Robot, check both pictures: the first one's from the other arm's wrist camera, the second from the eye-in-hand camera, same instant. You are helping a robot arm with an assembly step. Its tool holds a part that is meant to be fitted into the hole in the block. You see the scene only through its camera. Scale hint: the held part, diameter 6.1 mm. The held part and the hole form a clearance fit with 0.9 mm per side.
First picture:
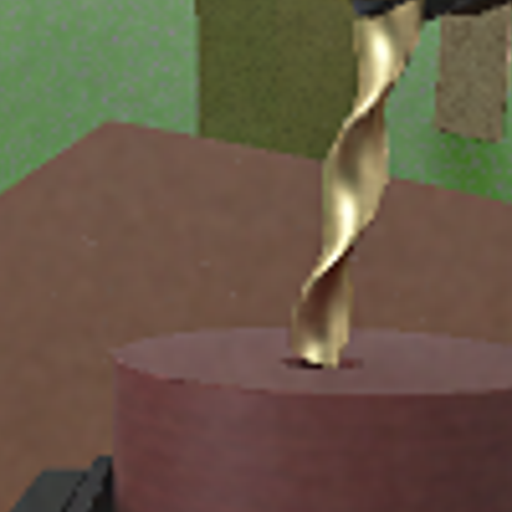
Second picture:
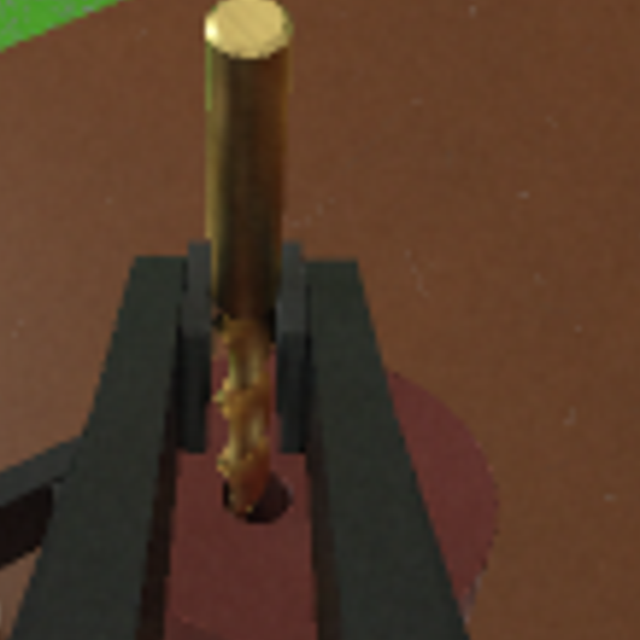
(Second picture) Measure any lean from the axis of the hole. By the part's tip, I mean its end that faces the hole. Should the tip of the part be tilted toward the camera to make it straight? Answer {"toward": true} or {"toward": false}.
{"toward": true}

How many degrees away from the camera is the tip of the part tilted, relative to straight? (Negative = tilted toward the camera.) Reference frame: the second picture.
14.9°

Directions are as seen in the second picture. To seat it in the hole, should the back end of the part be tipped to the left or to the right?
right

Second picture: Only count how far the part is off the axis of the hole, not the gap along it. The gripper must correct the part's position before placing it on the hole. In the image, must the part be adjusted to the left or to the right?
To the right
